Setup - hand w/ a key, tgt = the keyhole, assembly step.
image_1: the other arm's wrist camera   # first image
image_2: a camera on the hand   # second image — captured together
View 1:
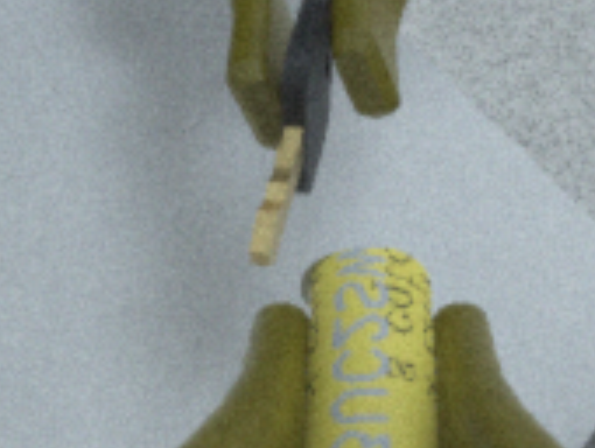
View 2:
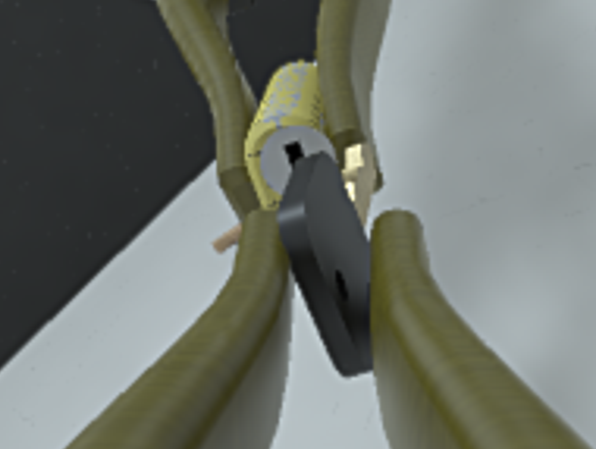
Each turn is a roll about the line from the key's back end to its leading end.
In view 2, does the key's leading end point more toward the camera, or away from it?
Away

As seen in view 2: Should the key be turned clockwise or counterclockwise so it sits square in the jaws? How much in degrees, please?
22° clockwise

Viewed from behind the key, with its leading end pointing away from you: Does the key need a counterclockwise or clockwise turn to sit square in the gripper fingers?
Clockwise

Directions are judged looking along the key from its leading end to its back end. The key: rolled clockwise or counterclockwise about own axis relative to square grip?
Clockwise

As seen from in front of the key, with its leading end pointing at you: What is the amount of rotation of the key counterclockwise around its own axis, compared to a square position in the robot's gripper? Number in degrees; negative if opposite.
-22
